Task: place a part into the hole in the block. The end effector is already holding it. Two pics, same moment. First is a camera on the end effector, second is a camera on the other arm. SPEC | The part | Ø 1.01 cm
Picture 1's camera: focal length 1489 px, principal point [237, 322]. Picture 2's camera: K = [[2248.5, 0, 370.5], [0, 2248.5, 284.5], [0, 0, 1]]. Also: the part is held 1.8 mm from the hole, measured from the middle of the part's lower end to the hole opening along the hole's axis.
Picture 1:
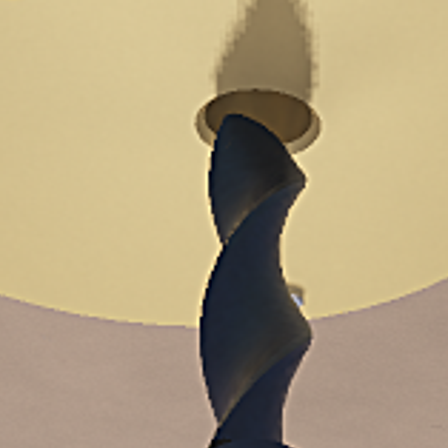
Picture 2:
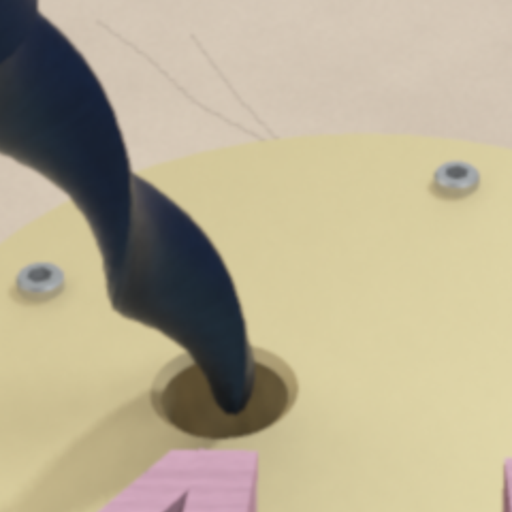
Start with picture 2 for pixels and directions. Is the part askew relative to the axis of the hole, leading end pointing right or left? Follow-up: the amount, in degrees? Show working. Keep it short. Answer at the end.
Leading end at [230, 367]
30 mm back along its center line: [93, 183]
If it were straight, that would be at [213, 83]
The difference has a component of 123.9 px left
At about 12.57 px/mm, that's 123.9 / 12.57 = 9.9 mm
Its back end leans asin(9.9 / 30) = 19° that way, so its leading end points right
Final answer: Right, 19°

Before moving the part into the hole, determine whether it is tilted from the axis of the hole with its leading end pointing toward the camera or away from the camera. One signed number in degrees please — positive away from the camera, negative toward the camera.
18

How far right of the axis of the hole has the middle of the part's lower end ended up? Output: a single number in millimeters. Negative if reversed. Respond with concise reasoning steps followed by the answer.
Leading end at [230, 367], hole at [224, 389]
Gap along the axis ≈ 1.8 mm
Pushed straight in, it lands at [231, 383]
Its miss has a component of 7.9 px right
Scale that way ≈ 11.18 px/mm
Offset = 7.9 / 11.18 = 0.7 mm
Final answer: 0.7
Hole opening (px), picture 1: [257, 125]
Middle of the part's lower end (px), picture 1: [258, 146]
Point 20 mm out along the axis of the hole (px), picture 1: [250, 295]
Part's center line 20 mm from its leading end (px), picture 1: [256, 256]
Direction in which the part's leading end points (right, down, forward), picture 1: [0.02, -0.61, 0.79]
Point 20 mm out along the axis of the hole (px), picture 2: [212, 208]
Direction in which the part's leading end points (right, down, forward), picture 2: [0.31, 0.51, 0.80]
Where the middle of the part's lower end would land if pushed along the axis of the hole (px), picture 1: [258, 131]

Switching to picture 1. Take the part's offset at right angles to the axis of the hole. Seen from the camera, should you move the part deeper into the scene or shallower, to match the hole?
Shallower

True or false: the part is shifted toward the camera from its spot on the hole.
False

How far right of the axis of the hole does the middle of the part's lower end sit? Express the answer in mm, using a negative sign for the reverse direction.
0.1
